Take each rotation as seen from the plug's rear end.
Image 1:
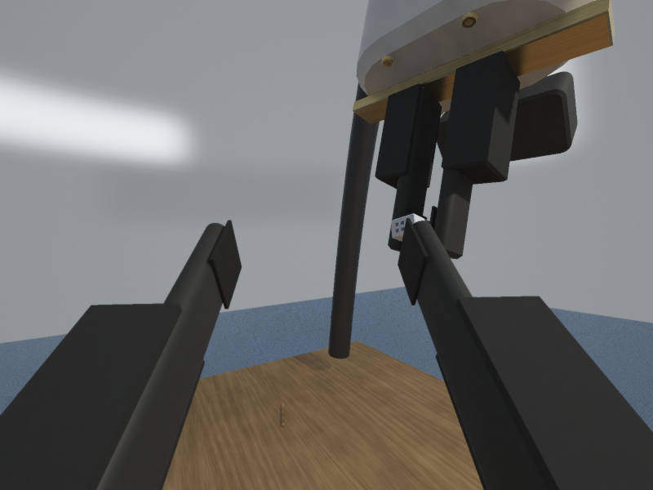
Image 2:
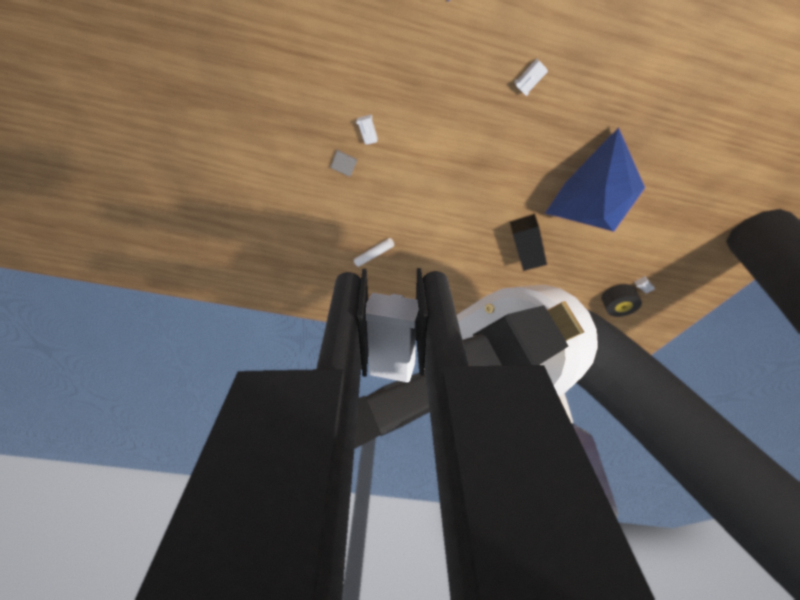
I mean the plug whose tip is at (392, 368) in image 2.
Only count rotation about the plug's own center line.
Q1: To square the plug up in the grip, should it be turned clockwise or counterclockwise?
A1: Counterclockwise

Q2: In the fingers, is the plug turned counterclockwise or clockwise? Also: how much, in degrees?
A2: Clockwise, 15 degrees
